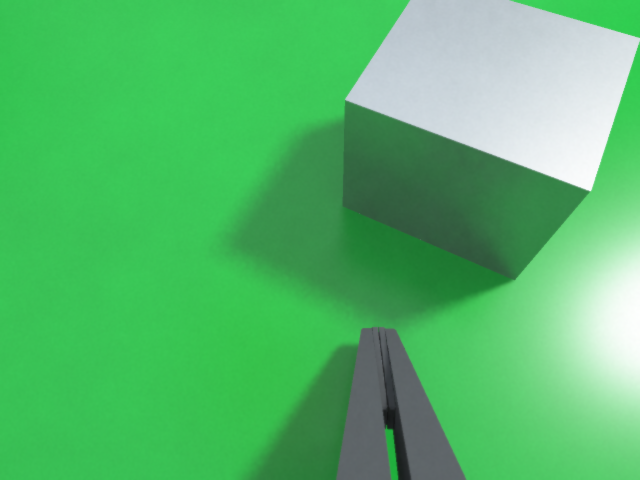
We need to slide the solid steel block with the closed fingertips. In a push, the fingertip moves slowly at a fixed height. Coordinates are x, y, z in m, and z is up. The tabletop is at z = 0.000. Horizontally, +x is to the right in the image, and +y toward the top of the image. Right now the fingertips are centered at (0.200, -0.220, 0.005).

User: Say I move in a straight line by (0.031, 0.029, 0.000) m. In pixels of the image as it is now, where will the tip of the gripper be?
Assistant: (487, 229)

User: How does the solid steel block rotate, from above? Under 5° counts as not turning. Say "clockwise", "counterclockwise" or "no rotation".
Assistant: counterclockwise
